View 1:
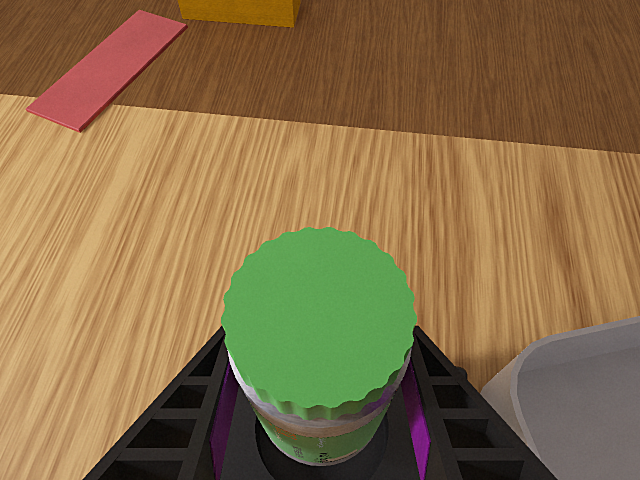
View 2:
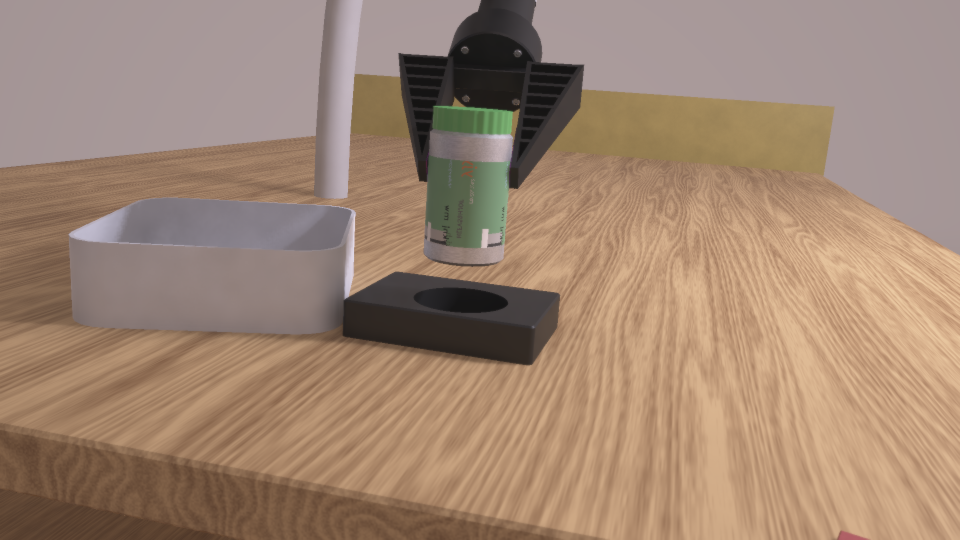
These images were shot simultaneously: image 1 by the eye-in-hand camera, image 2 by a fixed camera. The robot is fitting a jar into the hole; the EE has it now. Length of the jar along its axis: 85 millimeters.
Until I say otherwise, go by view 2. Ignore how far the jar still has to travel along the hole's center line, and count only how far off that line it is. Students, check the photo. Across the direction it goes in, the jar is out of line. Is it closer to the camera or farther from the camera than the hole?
Closer
